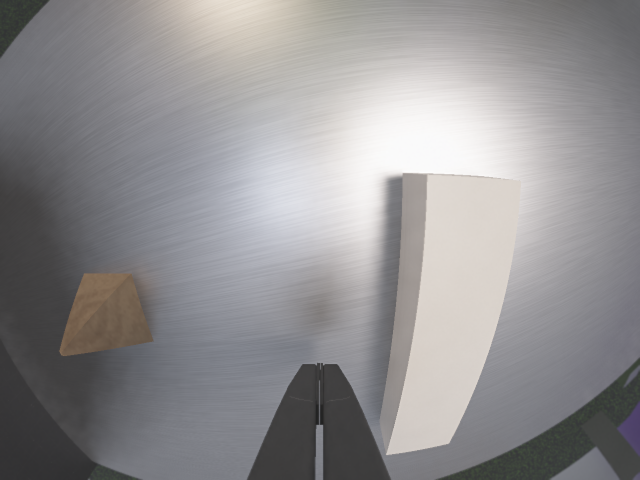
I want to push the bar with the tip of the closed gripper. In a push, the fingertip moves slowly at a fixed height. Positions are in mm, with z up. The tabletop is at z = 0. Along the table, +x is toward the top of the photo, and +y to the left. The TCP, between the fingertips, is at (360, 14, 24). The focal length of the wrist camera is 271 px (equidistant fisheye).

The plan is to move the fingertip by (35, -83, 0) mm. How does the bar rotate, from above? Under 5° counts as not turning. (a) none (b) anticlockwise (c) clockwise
c
